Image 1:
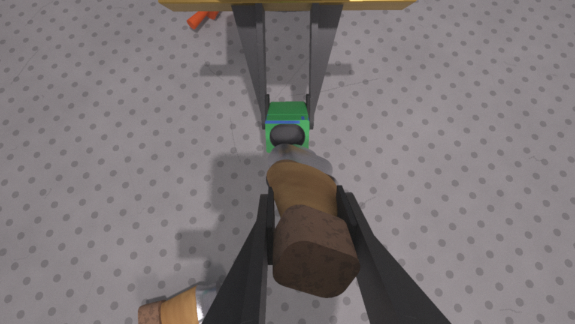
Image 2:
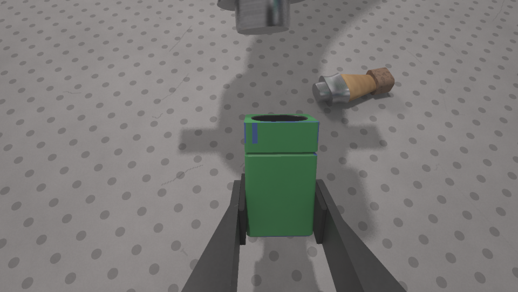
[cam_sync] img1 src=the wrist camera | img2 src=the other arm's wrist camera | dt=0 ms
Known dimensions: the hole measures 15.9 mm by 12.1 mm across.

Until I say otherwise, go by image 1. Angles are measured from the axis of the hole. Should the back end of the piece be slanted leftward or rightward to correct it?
It should be slanted leftward.
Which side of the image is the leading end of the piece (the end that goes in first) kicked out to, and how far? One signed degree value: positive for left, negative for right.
2°
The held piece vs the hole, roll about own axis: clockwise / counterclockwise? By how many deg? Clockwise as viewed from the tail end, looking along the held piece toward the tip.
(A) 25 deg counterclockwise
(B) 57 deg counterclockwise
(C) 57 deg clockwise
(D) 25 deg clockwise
D
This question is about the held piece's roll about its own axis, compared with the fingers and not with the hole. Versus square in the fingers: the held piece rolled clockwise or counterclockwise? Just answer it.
Clockwise
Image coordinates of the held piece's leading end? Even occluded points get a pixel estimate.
(299, 158)
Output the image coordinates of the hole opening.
(287, 136)
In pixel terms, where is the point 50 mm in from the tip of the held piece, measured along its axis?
(313, 253)
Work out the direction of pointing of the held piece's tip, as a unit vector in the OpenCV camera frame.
[-0.03, -0.44, 0.90]
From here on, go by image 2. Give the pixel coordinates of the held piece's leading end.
(262, 30)
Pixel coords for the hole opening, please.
(279, 117)
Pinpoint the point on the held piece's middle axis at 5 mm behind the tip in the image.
(262, 10)
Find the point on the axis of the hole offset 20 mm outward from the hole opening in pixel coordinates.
(280, 44)
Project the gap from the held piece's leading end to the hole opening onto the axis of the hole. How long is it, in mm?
23 mm
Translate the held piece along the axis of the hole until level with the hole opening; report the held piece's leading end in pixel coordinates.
(263, 118)
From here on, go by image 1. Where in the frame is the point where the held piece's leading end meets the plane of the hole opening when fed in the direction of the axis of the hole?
(297, 136)
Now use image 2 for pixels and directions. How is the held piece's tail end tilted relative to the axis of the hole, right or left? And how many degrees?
Left, 2 deg
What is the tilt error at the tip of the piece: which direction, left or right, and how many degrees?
Right, 2°
